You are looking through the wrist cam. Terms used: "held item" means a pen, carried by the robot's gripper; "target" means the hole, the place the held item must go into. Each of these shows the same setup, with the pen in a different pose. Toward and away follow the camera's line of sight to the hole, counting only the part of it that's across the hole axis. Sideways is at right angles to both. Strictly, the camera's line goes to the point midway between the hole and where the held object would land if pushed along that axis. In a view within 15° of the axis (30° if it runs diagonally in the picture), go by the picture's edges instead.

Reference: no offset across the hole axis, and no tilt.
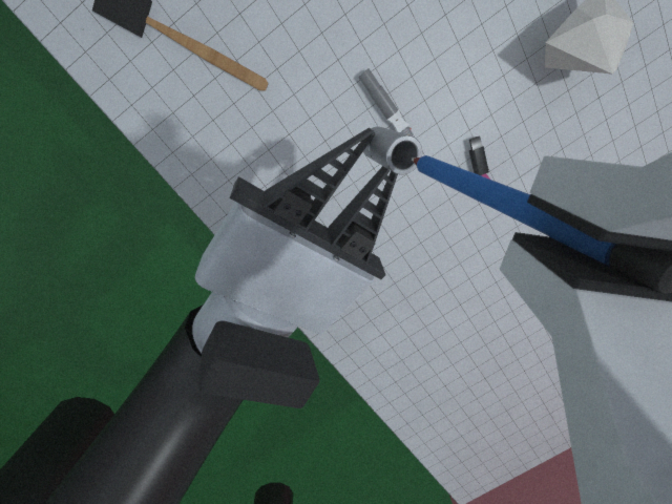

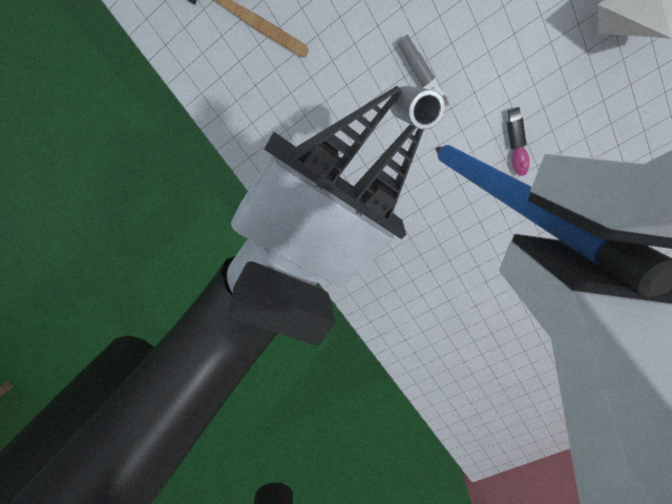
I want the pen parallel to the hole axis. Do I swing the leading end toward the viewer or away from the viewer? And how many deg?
0°

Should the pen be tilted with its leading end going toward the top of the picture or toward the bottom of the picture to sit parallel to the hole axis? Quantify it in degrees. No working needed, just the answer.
0°
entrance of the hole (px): [427, 110]
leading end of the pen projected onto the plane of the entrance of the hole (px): [418, 137]
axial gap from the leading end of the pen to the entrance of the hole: 26.0 mm

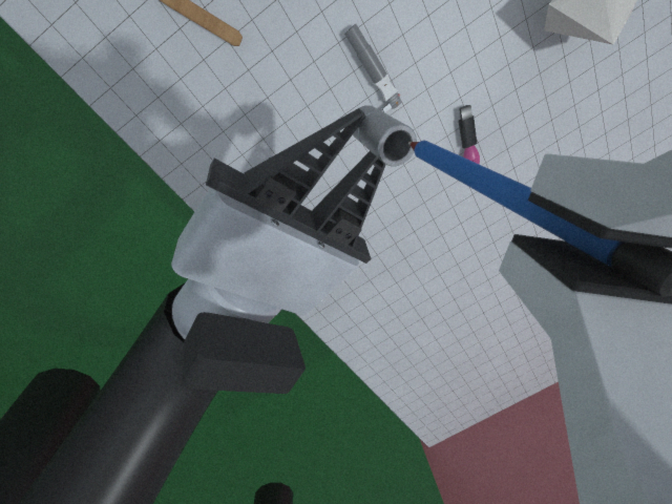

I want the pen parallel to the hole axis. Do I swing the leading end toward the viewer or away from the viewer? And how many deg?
toward, 3°

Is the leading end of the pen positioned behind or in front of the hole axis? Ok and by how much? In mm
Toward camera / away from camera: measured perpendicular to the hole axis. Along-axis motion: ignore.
behind, 3.8 mm

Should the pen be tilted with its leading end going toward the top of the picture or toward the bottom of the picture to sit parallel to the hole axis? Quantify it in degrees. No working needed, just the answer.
up, 3°
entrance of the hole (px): [397, 146]
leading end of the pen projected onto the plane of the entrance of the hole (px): [408, 142]
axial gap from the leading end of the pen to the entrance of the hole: 0.2 mm

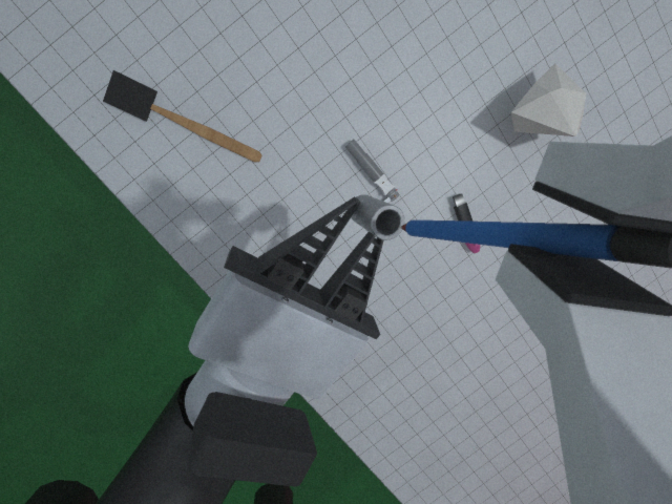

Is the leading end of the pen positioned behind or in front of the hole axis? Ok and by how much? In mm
behind, 2.0 mm

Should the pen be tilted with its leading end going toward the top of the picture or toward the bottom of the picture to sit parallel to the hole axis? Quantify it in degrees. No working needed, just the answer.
up, 10°
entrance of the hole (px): [388, 222]
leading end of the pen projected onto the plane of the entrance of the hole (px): [392, 222]
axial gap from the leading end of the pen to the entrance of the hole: 10.3 mm

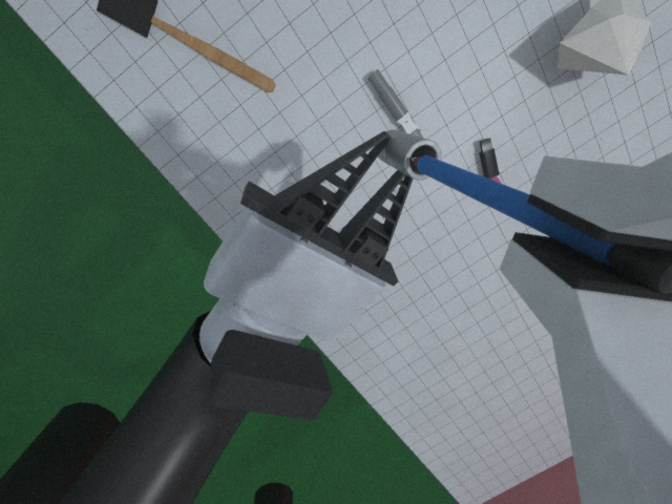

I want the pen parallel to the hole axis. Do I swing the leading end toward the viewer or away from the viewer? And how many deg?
0°

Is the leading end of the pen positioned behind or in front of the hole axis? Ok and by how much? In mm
in front, 6.1 mm

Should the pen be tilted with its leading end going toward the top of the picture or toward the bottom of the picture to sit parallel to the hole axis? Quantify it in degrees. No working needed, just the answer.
0°
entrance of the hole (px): [423, 160]
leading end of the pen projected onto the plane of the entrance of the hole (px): [412, 158]
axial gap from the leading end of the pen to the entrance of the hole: 0.2 mm

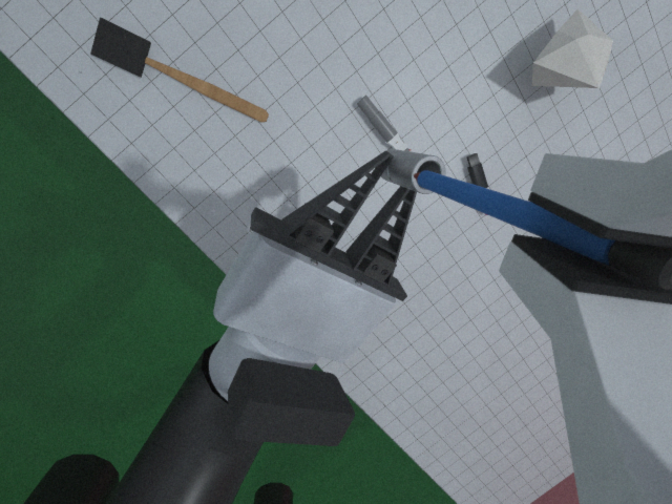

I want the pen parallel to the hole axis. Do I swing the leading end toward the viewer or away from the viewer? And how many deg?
toward, 4°

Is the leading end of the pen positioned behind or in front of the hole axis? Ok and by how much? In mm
in front, 10.0 mm

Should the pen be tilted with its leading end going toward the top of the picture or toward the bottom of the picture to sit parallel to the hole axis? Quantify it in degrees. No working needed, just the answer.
down, 2°
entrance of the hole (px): [429, 175]
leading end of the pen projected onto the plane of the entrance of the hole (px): [411, 174]
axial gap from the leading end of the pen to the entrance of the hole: 1.6 mm

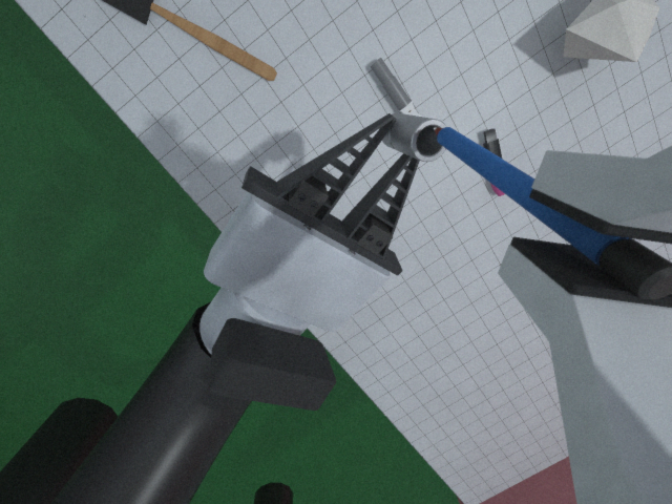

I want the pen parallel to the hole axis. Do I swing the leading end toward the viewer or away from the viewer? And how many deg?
toward, 4°

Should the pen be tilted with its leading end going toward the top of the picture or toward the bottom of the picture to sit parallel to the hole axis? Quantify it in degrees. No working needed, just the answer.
down, 9°
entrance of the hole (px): [430, 141]
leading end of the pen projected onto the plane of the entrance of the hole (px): [434, 128]
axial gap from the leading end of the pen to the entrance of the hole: 0.2 mm

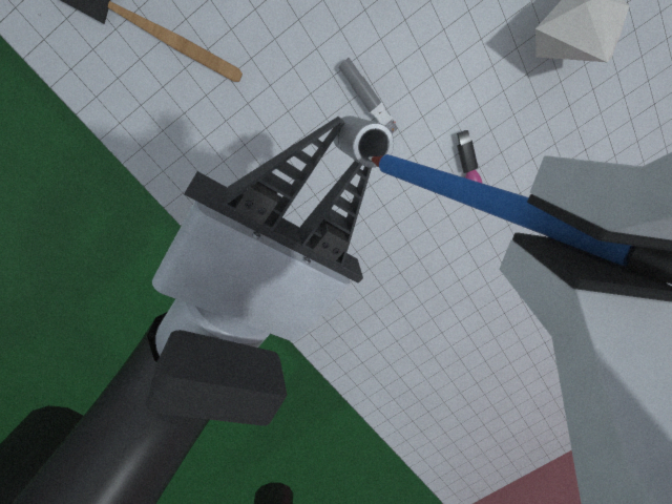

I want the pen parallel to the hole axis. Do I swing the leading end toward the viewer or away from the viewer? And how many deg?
away, 14°
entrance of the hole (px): [373, 145]
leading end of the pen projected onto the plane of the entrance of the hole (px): [369, 157]
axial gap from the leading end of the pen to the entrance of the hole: 0.3 mm
